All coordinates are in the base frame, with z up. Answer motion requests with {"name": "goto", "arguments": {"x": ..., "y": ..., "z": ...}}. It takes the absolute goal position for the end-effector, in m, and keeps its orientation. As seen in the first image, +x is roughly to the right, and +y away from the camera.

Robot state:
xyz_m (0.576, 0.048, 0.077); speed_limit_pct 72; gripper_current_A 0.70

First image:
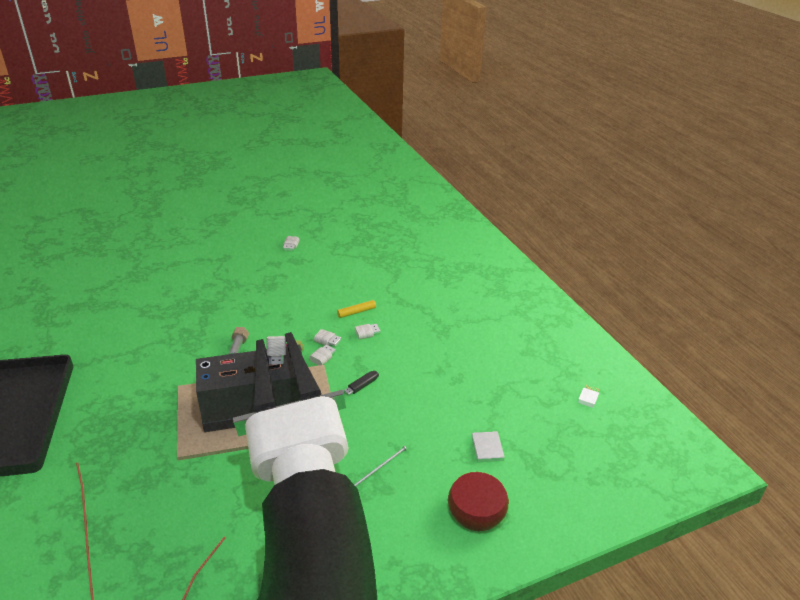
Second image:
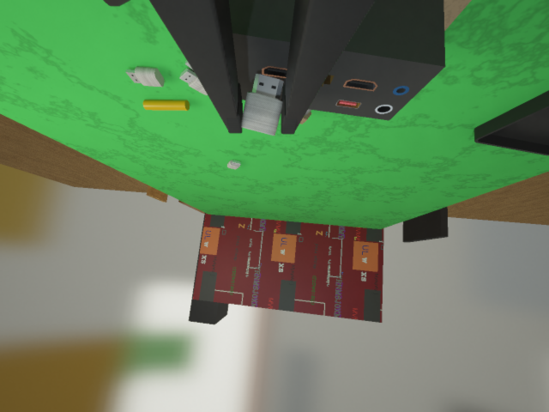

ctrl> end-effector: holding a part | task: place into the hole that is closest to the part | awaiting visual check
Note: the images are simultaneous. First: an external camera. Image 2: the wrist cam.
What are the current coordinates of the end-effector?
(0.576, 0.048, 0.077)
